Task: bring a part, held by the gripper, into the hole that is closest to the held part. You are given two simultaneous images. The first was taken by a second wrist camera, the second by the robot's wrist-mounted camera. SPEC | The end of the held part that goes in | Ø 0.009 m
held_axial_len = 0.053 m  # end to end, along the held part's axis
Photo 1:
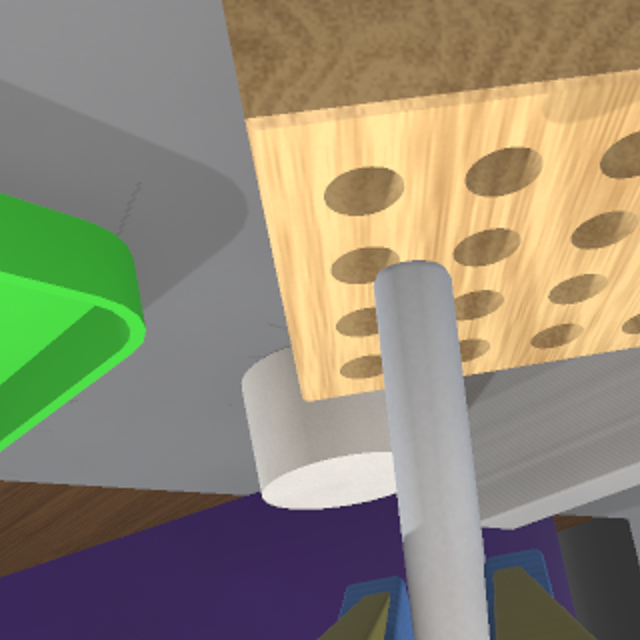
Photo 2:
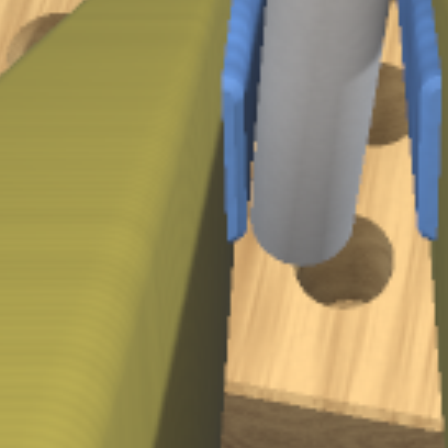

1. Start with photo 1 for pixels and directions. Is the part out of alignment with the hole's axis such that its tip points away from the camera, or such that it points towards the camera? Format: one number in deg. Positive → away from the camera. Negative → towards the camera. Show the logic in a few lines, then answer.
If it were straight, the part would be seen about 63° from end-on
It's seen about 68° from end-on
Its back end leans 68 - 63 = 5° away from the camera, so its tip points towards the camera
Final answer: -5
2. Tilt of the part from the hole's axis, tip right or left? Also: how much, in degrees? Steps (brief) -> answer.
Tip at (411, 275)
30 mm back along its center line: (441, 534)
If it were straight, that would be at (466, 526)
The difference has a component of 25.6 px left
At about 8.96 px/mm, that's 25.6 / 8.96 = 2.9 mm
Its back end leans asin(2.9 / 30) = 6° that way, so its tip points right
Final answer: right, 6 deg
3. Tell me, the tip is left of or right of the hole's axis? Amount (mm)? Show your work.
Tip at (411, 275), hole at (364, 192)
Gap along the axis ≈ 12.4 mm
Pushed straight in, it lands at (390, 177)
Its miss has a component of 28.3 px right
Scale that way ≈ 8.52 px/mm
Offset = 28.3 / 8.52 = 3.3 mm
Final answer: right, 3.3 mm
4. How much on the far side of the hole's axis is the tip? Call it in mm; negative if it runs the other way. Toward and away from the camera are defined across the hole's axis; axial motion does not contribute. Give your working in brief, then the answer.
Photo 1: tip at (411, 275), hole at (364, 192)
Photo 2: tip at (301, 223), hole at (343, 260)
Let g be the gap along the axis, d the offset away from photo 1's camera, and s the offset to the right in photo 1
s ≈ 3.3 mm
In photo 1 it looks 9.5 mm out along the axis: 0.85 g + 0.53 d - 0.01 s = 9.5
In photo 2 it looks 3.4 mm out along the axis: 0.38 g + 0.92 d + 0.11 s = 3.4
Solving: g = 12.3 mm, d = -1.8 mm
Final answer: -1.8
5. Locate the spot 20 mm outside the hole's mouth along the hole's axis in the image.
(398, 349)
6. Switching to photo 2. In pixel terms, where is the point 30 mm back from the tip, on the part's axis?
(323, 28)
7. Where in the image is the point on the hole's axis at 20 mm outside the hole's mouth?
(337, 169)
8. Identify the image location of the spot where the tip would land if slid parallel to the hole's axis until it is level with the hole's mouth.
(307, 276)
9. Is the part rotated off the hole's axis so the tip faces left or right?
left
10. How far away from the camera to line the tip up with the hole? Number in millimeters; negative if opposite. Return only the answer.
1.3
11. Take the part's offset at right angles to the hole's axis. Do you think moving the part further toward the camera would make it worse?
Yes
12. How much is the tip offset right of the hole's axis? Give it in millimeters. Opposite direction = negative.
-3.6
